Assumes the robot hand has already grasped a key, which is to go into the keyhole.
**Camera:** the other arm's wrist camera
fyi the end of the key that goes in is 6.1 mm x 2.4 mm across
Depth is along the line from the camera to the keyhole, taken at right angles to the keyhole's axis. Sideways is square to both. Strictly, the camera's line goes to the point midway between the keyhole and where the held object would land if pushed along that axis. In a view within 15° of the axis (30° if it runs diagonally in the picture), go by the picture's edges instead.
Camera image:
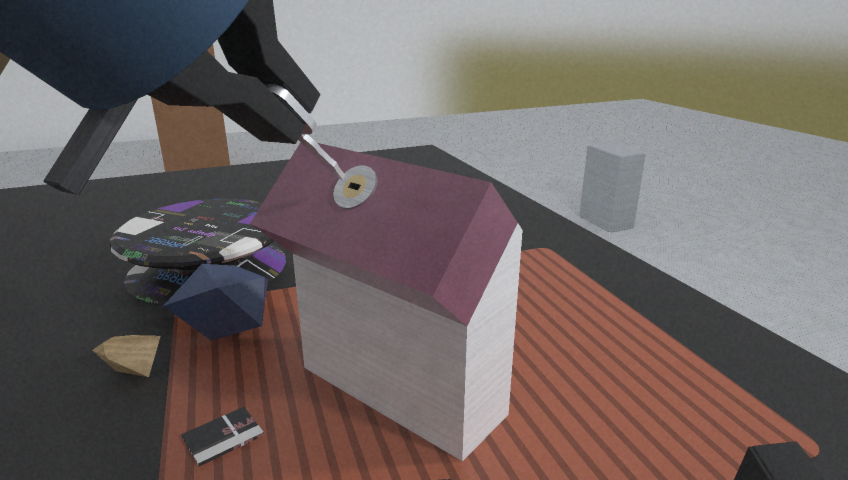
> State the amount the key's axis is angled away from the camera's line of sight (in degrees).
53

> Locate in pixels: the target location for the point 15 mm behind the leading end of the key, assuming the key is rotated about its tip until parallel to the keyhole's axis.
x=323, y=157

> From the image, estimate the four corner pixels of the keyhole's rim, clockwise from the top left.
x=350, y=182, x=361, y=184, x=358, y=190, x=347, y=187

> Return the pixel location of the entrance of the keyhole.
x=354, y=186

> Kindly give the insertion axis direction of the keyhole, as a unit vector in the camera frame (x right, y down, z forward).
[0.44, 0.45, 0.78]

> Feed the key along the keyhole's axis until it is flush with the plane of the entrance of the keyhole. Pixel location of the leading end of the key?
x=350, y=184

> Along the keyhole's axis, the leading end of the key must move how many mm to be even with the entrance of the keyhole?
6 mm

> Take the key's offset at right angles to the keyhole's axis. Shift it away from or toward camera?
Toward

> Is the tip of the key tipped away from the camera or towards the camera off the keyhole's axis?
Towards

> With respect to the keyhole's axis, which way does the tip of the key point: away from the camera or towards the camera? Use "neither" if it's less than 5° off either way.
neither

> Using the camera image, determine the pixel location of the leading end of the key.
x=342, y=177
